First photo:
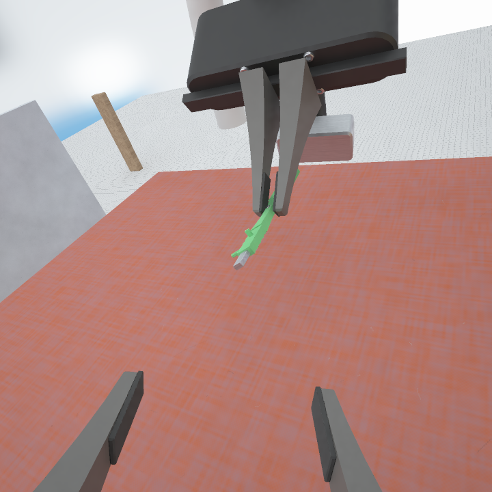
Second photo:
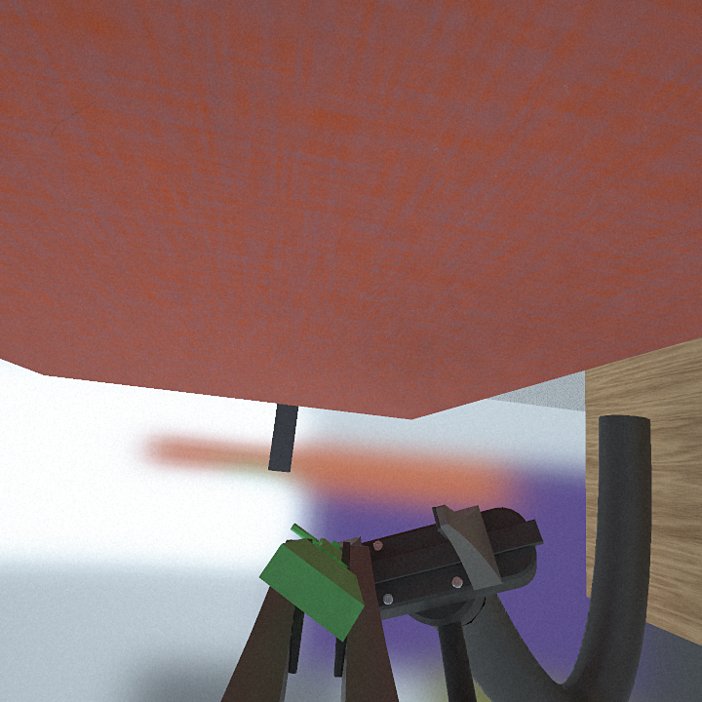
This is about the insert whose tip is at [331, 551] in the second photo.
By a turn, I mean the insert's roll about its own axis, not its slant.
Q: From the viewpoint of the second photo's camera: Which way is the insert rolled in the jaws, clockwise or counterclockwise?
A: clockwise
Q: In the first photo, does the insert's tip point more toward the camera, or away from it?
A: toward
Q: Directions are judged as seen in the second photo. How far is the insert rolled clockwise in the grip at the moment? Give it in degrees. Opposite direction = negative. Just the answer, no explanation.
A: 29
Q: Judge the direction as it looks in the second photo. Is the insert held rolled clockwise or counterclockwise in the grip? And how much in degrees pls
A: clockwise, 29°
